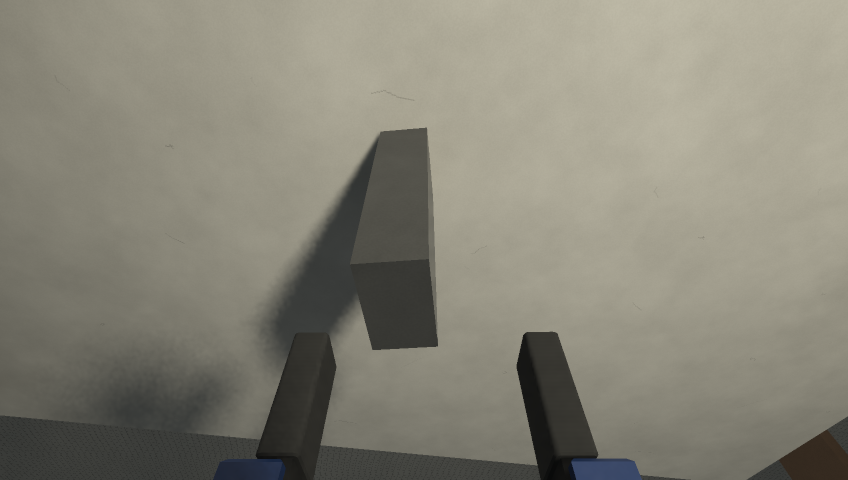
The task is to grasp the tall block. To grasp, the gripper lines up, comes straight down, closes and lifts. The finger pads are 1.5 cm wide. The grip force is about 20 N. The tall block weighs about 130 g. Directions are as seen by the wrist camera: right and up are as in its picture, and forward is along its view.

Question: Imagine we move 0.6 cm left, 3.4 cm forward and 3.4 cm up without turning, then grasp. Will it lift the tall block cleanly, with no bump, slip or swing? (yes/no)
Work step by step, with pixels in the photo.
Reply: Open fingertips: (339, 239) and (484, 238)
Their height above the table: 9.3 cm
Way in: clear.
The fingers overlap it by 2.3 cm from their tips.
Width at the pads: 2.7 cm
Once gripped, the pads press on it head-on.
Weight: about 130 g
Center of mass: (404, 220), 1.6 cm horizontally from the middle of where it's gripped
The pads can hold that.
Answer: yes
